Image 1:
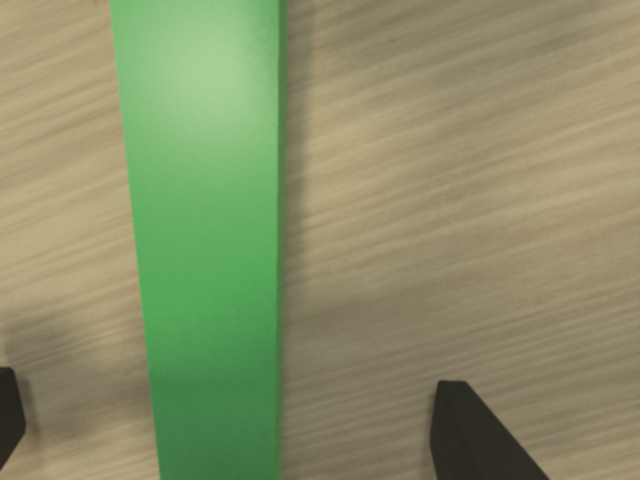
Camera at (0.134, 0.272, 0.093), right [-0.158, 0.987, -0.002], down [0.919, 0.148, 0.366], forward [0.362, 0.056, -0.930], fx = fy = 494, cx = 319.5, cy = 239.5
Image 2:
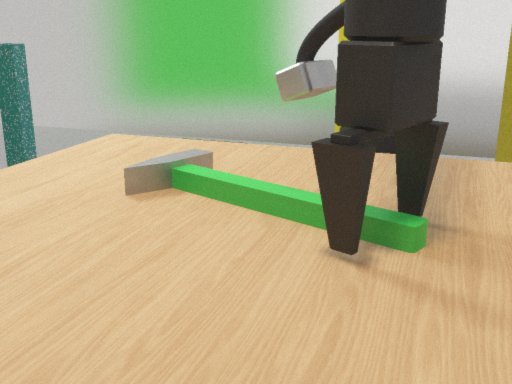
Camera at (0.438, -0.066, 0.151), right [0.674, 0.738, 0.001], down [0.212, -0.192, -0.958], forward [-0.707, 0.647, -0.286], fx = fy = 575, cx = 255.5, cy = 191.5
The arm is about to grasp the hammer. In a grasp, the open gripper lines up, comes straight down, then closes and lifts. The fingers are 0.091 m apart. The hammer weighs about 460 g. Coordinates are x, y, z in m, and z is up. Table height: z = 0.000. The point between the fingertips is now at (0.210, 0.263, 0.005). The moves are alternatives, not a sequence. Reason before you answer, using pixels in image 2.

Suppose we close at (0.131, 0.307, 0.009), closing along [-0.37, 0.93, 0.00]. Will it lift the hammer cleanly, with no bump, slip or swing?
Open fingertips: (316, 206) and (349, 178)
Their height above the table: 0.009 m
Way in: a finger hits the hammer at (325, 195).
Answer: No.

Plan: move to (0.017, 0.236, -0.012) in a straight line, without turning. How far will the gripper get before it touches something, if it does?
Path of the gripper's tip: (379, 232) to (190, 202)
Height above the table: 0.005 m to -0.012 m
After 0.055 m, a finger hits the table at (357, 208).
Answer: About 0.055 m

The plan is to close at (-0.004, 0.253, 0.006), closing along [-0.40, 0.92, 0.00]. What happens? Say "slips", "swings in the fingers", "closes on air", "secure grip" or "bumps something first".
Open fingertips: (165, 188) and (212, 165)
Their height above the table: 0.006 m
Way in: clear.
The fingers overlap it by 0.020 m from their tips.
Width at the pads: 0.067 m
Once gripped, the pads press on it about 20° from head-on.
Weight: about 460 g
Center of mass: (187, 173), 0.014 m horizontally from the middle of where it's gripped
The pads can hold that.
Answer: secure grip
